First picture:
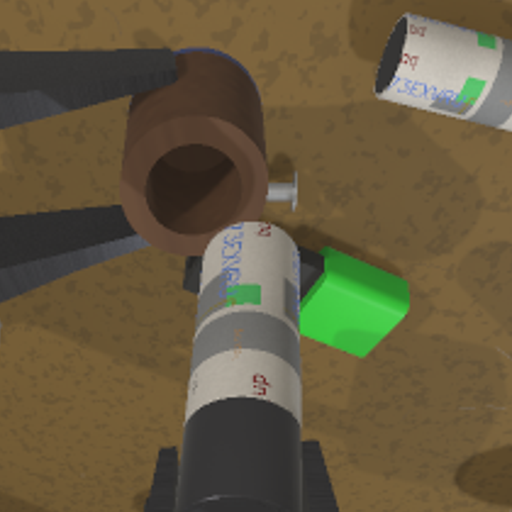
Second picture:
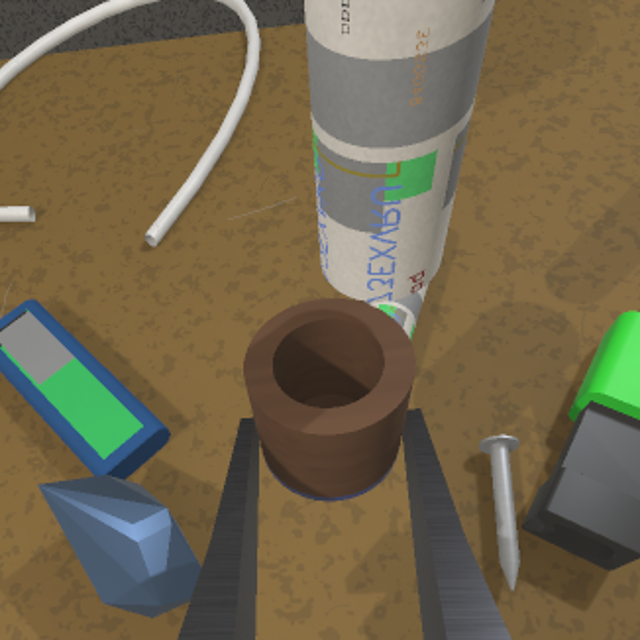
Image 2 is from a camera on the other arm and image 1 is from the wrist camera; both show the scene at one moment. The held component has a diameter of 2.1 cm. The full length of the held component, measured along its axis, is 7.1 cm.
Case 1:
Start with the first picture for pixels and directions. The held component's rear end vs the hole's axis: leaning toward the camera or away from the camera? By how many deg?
toward, 1.2°

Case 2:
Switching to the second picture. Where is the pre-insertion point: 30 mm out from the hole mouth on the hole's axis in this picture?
(324, 228)

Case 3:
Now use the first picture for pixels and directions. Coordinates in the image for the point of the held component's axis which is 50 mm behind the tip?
(241, 439)

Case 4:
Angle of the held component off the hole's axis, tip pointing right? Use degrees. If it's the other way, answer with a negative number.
3.9

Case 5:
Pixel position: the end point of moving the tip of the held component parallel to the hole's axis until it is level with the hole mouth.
(248, 225)

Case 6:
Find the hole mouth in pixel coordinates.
(193, 192)

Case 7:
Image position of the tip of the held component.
(250, 263)

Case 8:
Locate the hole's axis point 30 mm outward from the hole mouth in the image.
(191, 281)

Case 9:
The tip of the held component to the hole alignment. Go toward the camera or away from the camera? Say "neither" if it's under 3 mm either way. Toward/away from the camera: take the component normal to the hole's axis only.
toward

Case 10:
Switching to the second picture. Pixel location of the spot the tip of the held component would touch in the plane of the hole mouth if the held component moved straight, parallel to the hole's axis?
(374, 312)

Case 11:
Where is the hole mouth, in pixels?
(327, 361)

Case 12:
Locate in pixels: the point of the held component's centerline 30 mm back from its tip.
(392, 77)

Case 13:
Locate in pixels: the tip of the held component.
(379, 256)

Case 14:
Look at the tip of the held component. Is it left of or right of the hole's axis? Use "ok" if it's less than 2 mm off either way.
right

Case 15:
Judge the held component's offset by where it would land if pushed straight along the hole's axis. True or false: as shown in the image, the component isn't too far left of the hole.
True

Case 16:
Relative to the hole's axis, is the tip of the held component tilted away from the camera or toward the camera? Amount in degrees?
away, 3.9°
